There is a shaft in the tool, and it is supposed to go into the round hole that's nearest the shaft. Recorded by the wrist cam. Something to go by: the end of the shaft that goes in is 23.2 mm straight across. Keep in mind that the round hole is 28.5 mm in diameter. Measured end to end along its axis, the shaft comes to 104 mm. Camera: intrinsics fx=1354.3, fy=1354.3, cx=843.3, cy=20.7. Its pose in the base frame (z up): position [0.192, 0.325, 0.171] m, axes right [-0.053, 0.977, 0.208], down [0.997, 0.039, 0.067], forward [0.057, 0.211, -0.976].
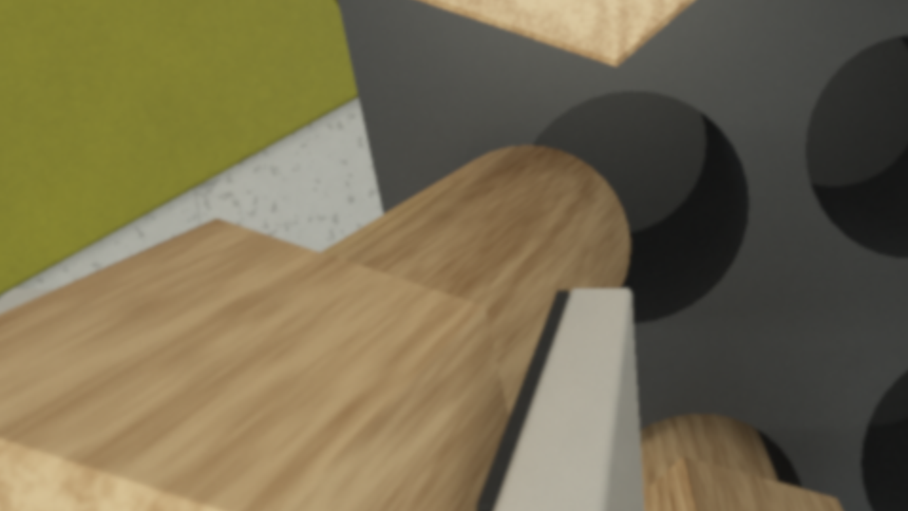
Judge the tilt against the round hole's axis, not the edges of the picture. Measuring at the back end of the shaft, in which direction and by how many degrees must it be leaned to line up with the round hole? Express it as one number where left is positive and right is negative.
-12°

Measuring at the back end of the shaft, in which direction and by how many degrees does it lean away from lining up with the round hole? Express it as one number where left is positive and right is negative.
+12°

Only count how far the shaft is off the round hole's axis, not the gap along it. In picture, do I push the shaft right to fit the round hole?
Yes

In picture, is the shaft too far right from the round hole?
No

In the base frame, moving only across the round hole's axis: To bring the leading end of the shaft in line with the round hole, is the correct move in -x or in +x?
-x

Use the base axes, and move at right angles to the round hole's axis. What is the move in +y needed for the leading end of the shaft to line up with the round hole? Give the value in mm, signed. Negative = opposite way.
12

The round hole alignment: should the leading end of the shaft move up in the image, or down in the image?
up

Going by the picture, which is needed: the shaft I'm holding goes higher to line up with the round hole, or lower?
higher

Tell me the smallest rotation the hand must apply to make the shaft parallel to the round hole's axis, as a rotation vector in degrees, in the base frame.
[-12, 0, 0]

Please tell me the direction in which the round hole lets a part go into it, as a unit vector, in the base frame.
[0.00, 0.00, -1.00]

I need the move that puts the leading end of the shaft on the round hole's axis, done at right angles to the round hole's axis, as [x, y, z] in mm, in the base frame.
[-3.3, 11.5, 0.0]

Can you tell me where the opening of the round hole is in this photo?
(632, 208)

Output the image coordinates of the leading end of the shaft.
(533, 241)

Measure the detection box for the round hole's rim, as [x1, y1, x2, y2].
[511, 91, 749, 323]

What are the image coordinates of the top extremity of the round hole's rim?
(631, 90)

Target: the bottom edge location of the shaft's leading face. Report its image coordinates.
(534, 322)

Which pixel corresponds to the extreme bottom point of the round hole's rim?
(633, 323)

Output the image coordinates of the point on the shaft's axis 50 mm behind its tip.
(389, 380)

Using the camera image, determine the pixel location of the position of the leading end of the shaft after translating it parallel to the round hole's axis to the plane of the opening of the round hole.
(533, 234)
